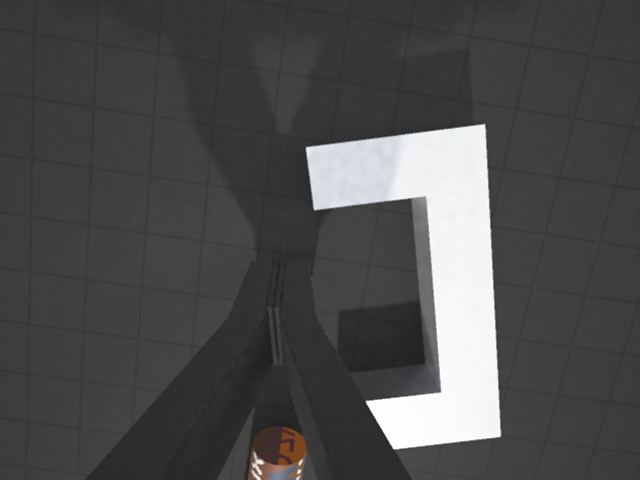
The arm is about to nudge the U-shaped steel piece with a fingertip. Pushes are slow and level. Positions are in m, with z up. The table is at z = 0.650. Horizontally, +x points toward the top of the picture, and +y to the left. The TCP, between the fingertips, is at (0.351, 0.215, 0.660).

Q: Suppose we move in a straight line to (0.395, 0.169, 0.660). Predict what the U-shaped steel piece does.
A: It slides, and turns clockwise by about 40° (seen from above).

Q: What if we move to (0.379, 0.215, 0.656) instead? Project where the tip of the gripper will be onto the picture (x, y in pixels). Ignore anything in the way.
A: (281, 184)

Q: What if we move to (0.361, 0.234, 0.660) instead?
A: (206, 253)
